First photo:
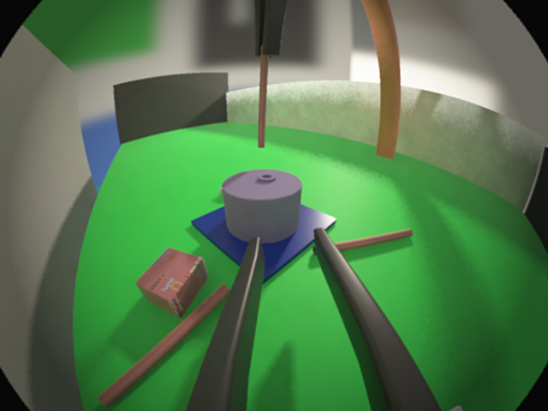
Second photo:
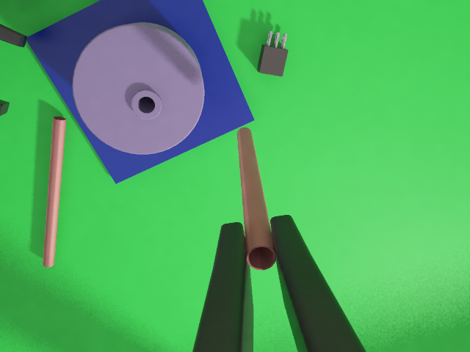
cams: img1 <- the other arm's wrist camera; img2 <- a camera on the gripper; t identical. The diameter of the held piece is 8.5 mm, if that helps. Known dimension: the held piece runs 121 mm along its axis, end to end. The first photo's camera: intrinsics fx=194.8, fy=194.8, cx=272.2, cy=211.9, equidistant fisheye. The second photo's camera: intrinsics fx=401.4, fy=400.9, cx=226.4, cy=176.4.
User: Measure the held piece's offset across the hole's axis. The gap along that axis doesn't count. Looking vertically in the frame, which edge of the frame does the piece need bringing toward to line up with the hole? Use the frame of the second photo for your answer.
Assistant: The top edge
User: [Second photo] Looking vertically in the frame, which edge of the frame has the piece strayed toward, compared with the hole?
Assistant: The bottom edge
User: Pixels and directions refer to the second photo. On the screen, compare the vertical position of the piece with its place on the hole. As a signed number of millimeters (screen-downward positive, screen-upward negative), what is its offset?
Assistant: +14.2 mm
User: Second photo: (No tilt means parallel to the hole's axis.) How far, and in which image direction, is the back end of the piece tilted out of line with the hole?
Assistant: 5° to the left
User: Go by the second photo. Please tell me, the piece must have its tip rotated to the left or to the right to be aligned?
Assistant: To the left.
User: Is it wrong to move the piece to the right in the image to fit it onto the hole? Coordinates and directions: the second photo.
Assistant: Yes
